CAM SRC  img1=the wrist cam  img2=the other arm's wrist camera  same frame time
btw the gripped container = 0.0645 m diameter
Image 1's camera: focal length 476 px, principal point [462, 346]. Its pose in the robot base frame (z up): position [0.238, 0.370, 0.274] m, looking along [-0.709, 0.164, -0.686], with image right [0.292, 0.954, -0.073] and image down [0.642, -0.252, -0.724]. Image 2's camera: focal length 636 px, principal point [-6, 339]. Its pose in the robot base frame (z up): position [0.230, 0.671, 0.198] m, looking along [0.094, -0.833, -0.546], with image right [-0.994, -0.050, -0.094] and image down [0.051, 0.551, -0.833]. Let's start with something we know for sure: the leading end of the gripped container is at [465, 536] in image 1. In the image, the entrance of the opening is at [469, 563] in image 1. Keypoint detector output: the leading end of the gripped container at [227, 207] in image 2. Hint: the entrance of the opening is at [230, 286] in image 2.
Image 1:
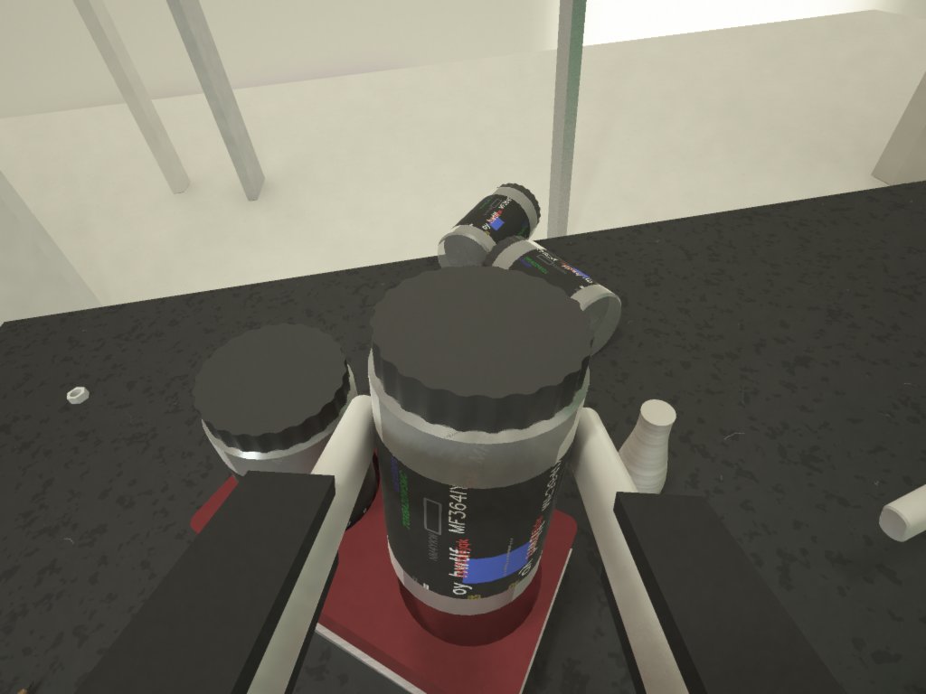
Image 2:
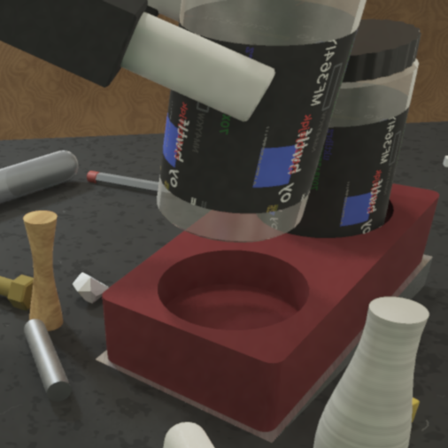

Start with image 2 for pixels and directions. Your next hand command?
Tilt the gripped container's tail end 7° left, pivoting on its leading end. Shift the gripped container 3.6 mm right and 3.4 mm toward the camera. Then slide it straight in.

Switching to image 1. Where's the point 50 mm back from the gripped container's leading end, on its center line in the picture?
[470, 462]

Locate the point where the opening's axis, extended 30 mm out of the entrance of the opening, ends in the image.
[471, 539]

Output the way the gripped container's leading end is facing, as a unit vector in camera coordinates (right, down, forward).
[-0.04, 0.78, 0.63]

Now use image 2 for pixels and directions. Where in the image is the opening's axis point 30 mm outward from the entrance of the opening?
[233, 234]

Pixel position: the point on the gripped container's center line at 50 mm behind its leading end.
[249, 100]

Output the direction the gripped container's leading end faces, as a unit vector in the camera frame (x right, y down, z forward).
[0.05, 0.76, 0.65]

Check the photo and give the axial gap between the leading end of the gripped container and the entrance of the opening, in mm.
42.1 mm

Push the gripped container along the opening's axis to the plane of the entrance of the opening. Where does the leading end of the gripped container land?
[223, 282]

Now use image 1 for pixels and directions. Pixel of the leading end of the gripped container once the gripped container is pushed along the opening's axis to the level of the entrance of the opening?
[462, 571]

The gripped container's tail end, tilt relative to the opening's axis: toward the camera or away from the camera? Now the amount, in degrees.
away, 8°

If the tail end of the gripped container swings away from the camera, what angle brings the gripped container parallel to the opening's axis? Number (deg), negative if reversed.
-8
